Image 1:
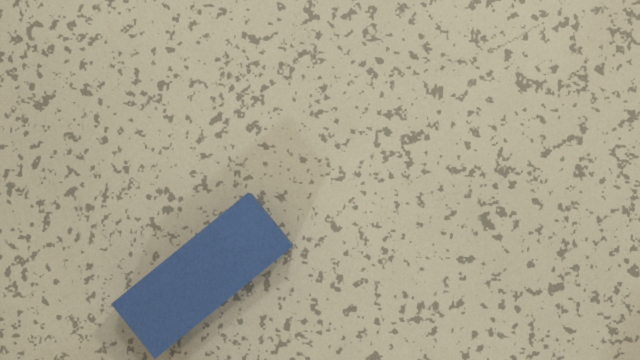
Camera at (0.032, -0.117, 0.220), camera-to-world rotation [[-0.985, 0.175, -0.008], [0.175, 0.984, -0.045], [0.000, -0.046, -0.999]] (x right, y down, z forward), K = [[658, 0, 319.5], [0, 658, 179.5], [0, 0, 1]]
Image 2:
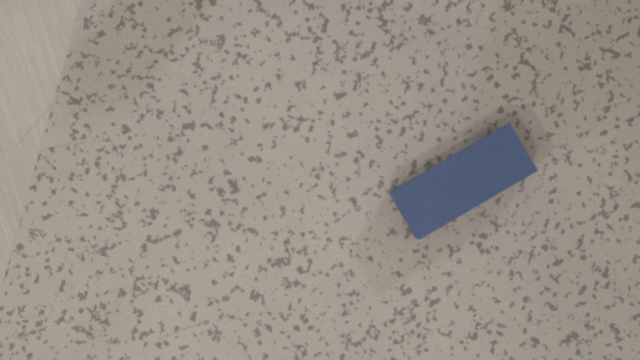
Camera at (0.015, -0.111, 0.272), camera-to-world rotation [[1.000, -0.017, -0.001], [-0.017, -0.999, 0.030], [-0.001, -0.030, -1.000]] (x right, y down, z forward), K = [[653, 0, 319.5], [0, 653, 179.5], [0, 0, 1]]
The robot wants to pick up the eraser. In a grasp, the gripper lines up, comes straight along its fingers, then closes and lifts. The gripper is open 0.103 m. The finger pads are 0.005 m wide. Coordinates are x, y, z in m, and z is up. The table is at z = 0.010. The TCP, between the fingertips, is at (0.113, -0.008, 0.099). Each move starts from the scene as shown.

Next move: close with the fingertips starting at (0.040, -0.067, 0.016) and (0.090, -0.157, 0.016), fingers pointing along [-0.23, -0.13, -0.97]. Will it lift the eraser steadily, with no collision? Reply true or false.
true

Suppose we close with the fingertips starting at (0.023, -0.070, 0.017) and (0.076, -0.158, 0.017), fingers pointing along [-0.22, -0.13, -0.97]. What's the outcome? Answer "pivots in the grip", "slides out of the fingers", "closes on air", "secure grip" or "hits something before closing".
secure grip

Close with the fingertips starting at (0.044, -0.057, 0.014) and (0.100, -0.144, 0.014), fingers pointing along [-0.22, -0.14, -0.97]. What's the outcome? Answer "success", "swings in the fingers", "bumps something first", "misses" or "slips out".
success

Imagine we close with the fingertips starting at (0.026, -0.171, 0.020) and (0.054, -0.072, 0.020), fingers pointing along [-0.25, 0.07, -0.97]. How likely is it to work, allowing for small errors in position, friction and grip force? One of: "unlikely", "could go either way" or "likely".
unlikely

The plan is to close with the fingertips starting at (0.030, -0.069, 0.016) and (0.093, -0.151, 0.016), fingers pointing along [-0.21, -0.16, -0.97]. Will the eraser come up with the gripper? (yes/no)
yes

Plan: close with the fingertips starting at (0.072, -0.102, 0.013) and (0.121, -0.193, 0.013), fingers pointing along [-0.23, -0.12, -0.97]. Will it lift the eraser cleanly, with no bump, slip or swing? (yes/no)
no

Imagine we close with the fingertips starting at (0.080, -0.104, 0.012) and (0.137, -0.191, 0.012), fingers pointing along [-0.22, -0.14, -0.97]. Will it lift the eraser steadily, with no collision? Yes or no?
No

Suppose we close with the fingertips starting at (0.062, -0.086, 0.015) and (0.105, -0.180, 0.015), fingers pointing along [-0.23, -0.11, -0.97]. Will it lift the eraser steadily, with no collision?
Yes.

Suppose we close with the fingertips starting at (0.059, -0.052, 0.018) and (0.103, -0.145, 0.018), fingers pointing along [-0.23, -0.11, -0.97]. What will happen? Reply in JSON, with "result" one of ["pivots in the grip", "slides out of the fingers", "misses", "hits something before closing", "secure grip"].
{"result": "secure grip"}
